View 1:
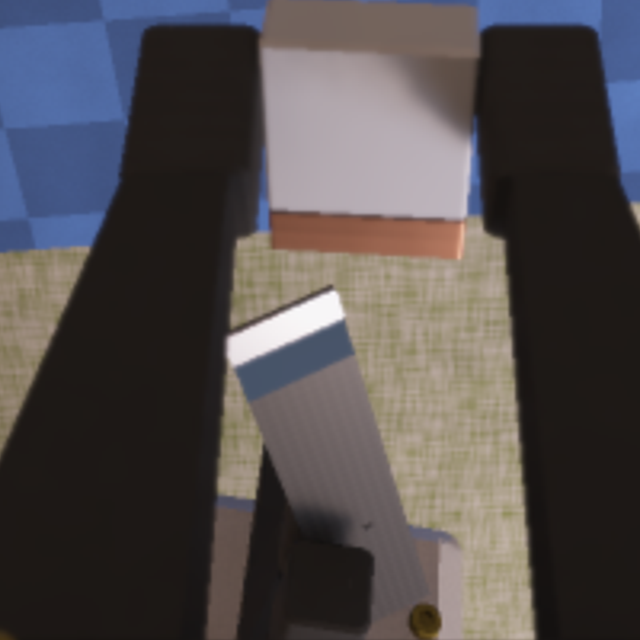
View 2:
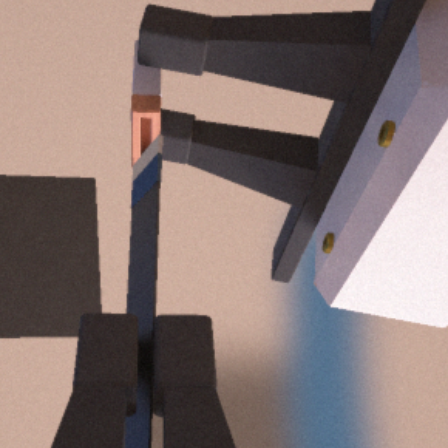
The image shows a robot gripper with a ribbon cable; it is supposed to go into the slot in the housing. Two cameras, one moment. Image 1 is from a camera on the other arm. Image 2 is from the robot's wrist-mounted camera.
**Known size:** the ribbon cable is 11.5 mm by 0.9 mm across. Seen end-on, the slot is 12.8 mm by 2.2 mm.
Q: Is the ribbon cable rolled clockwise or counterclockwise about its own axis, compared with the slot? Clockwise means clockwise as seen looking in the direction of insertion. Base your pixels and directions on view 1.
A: clockwise
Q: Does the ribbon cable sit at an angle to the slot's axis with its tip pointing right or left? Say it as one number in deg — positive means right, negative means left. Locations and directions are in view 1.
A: -11.0
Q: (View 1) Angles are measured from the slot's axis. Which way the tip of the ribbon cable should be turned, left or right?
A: It should be turned to the right.
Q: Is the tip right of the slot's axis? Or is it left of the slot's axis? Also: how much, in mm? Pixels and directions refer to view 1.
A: left, 8.4 mm
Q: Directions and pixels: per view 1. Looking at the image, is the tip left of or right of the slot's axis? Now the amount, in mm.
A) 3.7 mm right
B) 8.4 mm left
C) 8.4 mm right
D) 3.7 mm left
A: B
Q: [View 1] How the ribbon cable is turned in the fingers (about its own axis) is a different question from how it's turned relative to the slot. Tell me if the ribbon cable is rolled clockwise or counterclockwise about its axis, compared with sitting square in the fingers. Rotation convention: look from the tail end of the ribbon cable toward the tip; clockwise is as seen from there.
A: clockwise
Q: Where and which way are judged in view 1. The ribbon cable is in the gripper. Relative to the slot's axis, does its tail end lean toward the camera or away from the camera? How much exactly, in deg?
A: toward, 0.6°
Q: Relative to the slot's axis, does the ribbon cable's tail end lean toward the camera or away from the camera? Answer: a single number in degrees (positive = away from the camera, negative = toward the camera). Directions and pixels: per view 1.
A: -0.6
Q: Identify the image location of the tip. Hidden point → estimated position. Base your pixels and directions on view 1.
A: (278, 312)
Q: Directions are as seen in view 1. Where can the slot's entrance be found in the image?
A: (368, 230)
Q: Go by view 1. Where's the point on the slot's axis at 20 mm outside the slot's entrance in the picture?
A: (366, 366)
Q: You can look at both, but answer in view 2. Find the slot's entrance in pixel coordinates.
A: (145, 142)
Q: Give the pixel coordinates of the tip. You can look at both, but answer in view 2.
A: (147, 151)
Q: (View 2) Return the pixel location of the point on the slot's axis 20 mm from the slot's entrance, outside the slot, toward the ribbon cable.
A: (142, 213)
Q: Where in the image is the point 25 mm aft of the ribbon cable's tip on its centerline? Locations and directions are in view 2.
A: (142, 268)
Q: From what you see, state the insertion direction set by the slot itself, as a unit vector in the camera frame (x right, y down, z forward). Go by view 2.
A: [0.01, -0.85, 0.53]
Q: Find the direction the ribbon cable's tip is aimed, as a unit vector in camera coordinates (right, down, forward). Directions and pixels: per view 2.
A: [0.03, -0.93, 0.36]
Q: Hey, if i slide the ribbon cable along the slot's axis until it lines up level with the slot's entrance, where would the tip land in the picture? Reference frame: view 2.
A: (148, 111)
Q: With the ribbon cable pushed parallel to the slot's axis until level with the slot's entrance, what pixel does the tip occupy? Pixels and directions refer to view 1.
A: (273, 230)
